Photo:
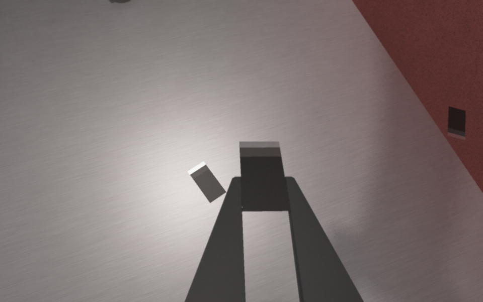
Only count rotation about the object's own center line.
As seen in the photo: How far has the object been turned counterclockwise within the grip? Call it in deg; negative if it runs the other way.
0

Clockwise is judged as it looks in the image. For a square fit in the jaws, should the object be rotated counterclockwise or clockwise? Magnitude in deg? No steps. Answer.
0°

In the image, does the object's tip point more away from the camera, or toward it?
Away

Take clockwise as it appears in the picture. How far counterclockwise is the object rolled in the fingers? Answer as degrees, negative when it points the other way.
0
